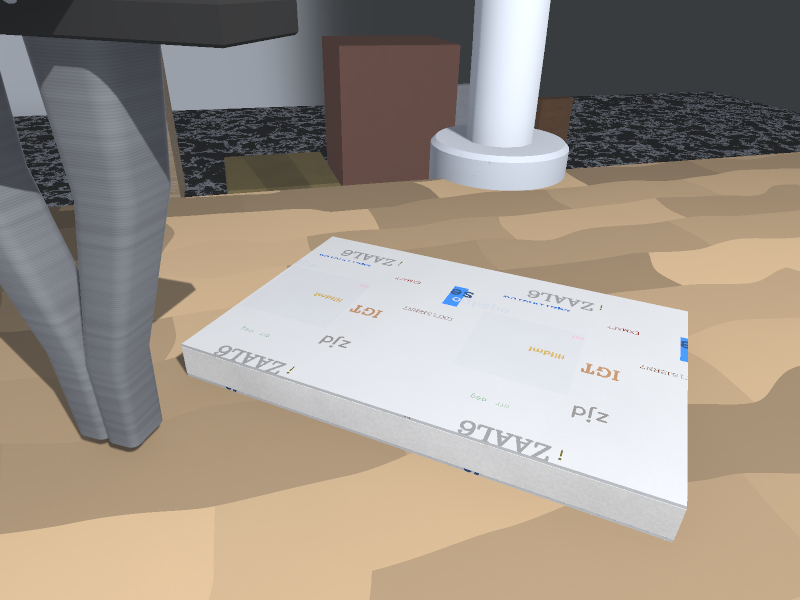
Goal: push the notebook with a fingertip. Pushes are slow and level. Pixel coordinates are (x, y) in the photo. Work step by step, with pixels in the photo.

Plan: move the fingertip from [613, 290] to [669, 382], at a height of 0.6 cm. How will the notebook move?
Center of mass: [449, 342]
Looking along the push, its line passes 6.6 cm left of the center of mass.
Pushing on the left turns it clockwise.
Answer: It slides, and turns clockwise by about 25° (seen from above).
